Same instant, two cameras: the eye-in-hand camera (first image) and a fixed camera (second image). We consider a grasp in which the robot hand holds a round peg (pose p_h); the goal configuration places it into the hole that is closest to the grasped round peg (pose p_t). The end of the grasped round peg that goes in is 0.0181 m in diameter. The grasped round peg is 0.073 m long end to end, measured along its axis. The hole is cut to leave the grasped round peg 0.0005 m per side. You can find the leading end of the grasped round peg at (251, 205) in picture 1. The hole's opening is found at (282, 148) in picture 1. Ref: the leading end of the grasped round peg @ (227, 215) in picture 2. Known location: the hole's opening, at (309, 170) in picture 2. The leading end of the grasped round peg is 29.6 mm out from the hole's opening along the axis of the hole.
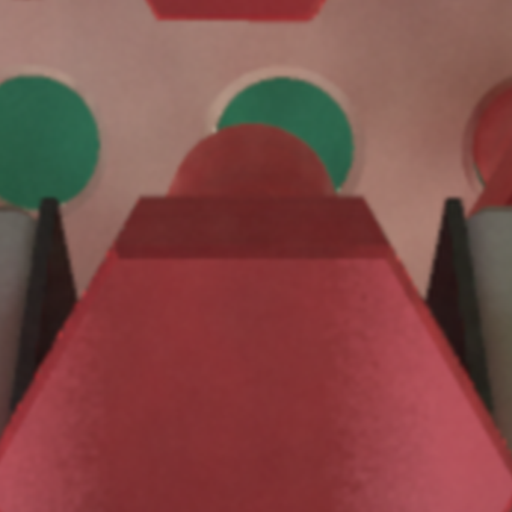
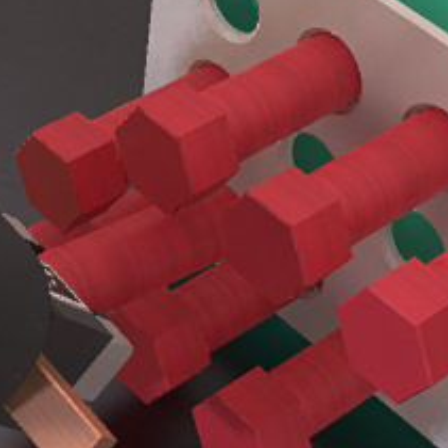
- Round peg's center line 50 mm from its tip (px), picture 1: (251, 343)
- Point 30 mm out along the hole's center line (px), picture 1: (260, 189)
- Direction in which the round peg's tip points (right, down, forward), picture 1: [0.00, -0.02, 1.00]
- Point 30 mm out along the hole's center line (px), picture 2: (221, 219)
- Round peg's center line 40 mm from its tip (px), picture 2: (87, 277)
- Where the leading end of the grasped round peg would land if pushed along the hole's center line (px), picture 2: (313, 167)
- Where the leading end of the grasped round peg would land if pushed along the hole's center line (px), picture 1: (274, 162)
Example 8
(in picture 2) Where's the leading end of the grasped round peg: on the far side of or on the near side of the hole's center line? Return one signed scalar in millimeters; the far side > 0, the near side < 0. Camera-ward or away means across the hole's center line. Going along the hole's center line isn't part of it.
-2.1
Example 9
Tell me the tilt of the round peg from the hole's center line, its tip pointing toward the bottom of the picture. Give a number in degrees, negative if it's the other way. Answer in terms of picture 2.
4
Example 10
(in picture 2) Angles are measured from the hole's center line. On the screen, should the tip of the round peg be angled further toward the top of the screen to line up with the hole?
Yes
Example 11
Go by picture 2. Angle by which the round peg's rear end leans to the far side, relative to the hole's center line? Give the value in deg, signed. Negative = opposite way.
4
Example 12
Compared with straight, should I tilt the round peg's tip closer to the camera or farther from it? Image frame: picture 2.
Farther from the camera.
